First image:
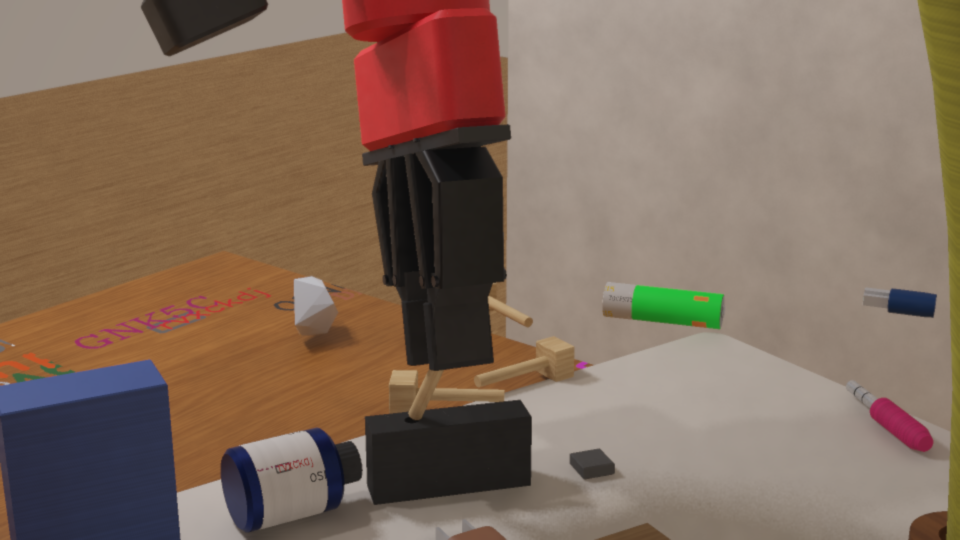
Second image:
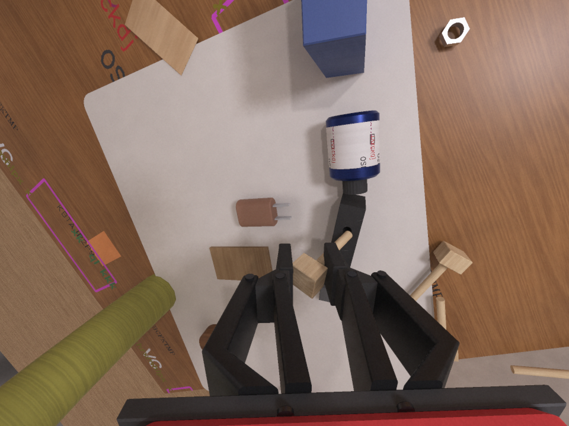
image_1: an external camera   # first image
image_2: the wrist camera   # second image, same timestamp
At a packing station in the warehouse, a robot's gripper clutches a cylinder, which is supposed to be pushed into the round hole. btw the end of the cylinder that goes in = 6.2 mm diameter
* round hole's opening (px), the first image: [411, 419]
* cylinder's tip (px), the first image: [415, 414]
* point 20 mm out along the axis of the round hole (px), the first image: [411, 379]
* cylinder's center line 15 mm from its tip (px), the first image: [425, 392]
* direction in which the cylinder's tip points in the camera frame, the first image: [-0.34, 0.73, 0.59]
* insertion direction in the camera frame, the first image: [0.00, 0.94, 0.34]
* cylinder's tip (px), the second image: [348, 234]
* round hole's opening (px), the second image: [347, 230]
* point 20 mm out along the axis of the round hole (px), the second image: [345, 242]
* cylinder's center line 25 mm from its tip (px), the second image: [330, 252]
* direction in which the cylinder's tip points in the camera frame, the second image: [0.65, -0.44, 0.62]
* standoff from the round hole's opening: 1.6 mm
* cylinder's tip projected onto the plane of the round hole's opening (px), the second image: [348, 233]
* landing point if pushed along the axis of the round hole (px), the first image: [415, 417]
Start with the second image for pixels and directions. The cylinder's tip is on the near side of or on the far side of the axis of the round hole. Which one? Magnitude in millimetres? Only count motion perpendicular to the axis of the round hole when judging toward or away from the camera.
2.1 mm to the far side
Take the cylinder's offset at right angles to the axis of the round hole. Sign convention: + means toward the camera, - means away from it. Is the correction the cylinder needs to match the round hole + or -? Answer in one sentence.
The correction is +.
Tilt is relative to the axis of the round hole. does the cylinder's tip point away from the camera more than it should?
no
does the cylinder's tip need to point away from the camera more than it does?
yes
